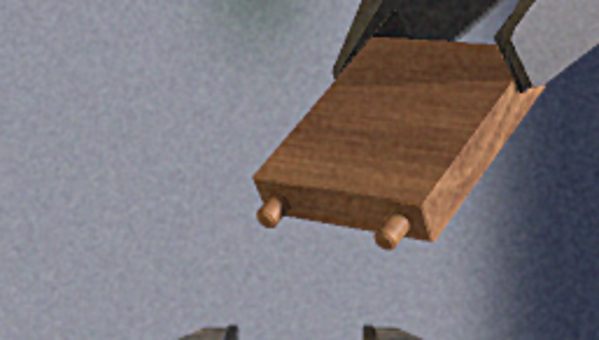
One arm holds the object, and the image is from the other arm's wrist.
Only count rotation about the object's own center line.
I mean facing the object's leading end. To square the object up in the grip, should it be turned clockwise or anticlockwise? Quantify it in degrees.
16° anticlockwise
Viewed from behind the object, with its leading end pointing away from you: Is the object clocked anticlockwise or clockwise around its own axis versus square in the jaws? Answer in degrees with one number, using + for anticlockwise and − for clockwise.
16
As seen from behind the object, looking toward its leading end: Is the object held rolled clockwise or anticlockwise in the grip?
Anticlockwise
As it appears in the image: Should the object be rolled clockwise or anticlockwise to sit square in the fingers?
Anticlockwise
